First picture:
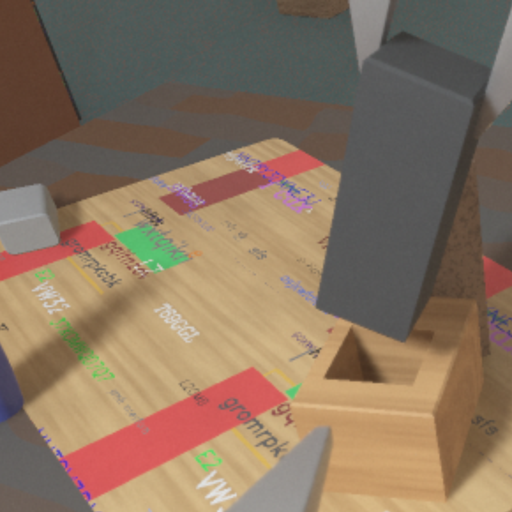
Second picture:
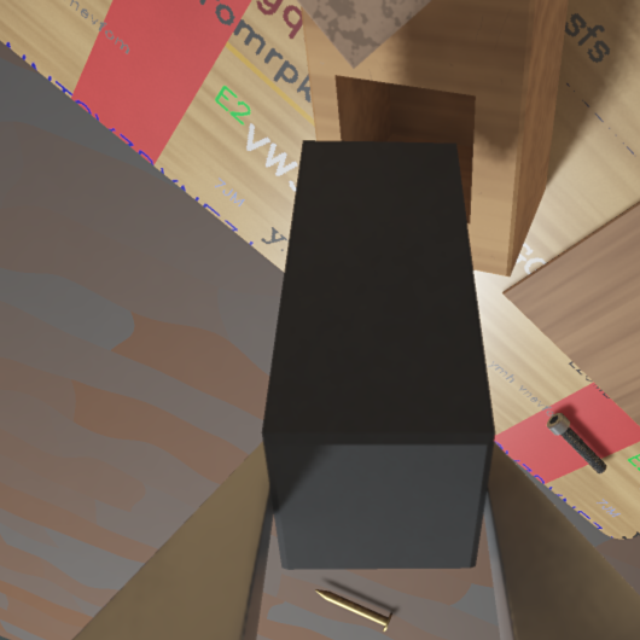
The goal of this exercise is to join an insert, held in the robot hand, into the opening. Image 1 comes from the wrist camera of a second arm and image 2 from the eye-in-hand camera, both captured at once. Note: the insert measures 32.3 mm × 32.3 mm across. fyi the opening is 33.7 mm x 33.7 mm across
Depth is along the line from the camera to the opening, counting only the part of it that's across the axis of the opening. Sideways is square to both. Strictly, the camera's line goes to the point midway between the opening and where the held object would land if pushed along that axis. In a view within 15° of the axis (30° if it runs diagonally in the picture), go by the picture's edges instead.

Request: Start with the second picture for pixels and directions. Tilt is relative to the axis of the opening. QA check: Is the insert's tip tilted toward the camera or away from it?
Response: The tip is tilted 13.1° away from the camera.
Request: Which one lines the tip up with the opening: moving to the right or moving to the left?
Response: left
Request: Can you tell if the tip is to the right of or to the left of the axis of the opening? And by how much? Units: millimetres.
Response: right, 1.6 mm
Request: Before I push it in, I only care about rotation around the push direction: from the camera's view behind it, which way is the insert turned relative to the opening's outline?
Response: Clockwise
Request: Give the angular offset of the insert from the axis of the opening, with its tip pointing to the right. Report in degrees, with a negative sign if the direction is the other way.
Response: -15.8
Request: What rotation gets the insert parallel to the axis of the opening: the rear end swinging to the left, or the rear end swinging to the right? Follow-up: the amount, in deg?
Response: left, 15.8 degrees
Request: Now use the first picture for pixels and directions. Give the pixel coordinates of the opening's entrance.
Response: (380,354)
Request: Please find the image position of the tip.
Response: (375,304)
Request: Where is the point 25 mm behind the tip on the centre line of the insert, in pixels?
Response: (389,245)
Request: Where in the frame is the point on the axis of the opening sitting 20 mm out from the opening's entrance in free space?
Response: (372,309)
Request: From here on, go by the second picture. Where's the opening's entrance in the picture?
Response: (405,153)
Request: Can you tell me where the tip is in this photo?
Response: (379,207)
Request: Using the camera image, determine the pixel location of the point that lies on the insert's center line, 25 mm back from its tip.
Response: (379,272)
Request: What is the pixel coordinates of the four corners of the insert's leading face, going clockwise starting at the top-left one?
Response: (309,142), (450,145), (442,264), (316,262)
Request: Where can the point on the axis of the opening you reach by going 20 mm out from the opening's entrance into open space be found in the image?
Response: (377,198)
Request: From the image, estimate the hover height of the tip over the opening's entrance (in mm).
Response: 22.5 mm
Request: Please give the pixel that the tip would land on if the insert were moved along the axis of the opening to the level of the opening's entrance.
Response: (411,155)
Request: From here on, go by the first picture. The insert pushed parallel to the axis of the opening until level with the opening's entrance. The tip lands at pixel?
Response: (384,355)
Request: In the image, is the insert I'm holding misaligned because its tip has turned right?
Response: No
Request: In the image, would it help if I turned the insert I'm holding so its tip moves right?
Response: Yes
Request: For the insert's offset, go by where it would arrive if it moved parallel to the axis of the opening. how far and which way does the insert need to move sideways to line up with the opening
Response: 1.2 mm left
